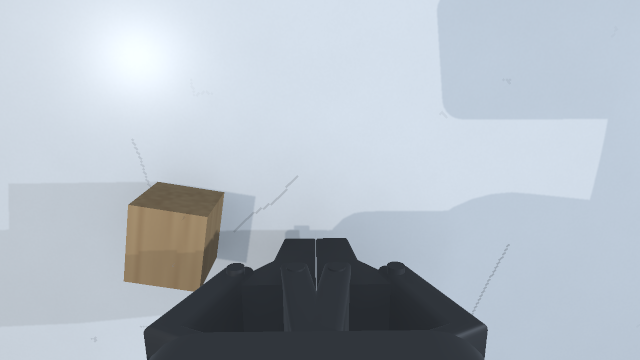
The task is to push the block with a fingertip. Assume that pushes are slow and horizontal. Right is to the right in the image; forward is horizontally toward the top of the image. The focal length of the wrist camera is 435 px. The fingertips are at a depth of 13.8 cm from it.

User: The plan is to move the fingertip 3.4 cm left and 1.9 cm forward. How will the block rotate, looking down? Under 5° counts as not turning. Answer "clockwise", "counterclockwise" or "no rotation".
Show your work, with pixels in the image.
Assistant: The push goes from (316, 272) to (203, 217).
In the image, it goes mostly left.
The center of mass is at (177, 233). Projected to the push's height, it's at (180, 230).
The push's line passes above the center of mass.
Pushing left, above the center of mass, turns it counterclockwise.
Answer: counterclockwise
